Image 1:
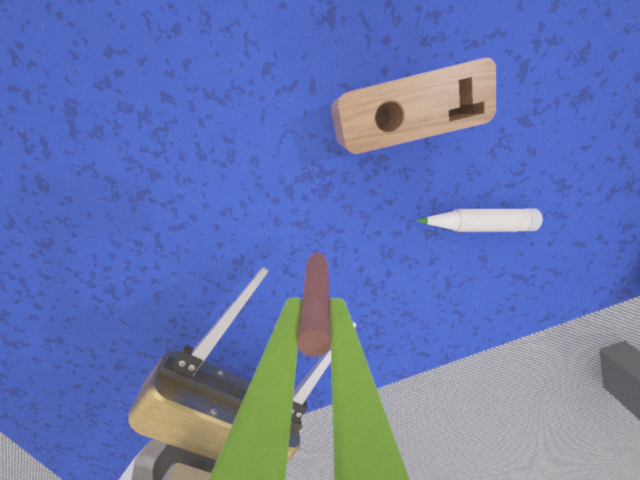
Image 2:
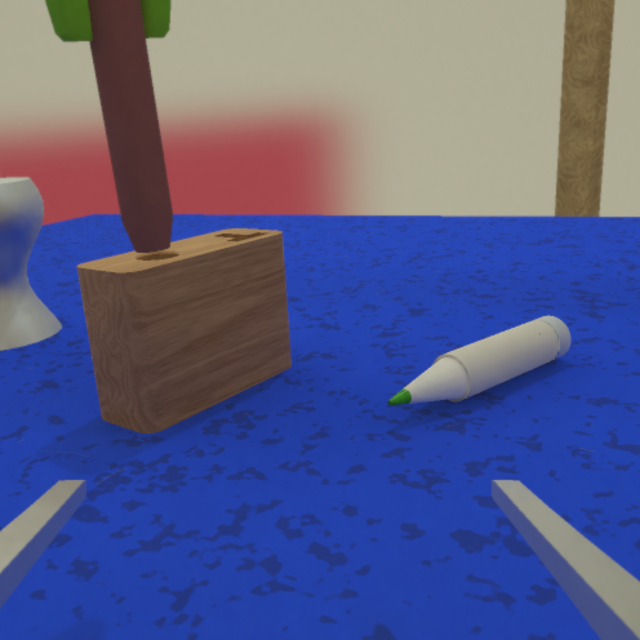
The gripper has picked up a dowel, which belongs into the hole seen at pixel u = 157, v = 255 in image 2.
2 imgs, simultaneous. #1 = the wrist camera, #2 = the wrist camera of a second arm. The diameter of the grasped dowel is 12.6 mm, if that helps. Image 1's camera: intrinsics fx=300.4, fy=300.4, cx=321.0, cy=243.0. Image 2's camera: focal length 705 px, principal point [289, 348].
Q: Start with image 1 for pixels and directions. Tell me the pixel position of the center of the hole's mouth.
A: [389, 117]
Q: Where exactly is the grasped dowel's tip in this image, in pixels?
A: [317, 258]
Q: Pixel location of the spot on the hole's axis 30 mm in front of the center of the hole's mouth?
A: [405, 116]
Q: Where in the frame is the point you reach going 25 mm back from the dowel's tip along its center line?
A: [316, 279]
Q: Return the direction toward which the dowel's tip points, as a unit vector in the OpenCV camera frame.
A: [0.00, -0.38, 0.93]
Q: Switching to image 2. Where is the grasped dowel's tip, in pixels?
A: [152, 248]
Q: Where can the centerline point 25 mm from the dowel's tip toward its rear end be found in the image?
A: [135, 145]
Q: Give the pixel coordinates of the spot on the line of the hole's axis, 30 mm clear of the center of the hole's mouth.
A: [147, 173]
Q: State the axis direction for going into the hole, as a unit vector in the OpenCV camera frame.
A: [0.07, 0.95, 0.32]
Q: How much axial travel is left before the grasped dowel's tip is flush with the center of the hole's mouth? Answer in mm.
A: 17.6 mm
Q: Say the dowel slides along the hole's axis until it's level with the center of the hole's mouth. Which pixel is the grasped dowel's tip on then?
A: [161, 316]
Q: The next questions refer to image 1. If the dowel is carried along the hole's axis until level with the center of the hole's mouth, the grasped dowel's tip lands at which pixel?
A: [316, 247]
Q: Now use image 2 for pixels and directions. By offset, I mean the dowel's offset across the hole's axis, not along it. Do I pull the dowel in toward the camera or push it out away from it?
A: Push it out away from the camera, 88.9 mm.
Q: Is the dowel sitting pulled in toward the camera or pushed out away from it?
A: Pulled in toward the camera, 88.9 mm.
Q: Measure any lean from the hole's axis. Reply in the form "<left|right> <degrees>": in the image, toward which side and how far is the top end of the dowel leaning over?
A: left 2
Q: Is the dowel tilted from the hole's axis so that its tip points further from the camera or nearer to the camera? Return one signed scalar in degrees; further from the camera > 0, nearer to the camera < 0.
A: 1
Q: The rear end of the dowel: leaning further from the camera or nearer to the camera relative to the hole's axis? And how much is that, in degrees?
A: 1 deg nearer
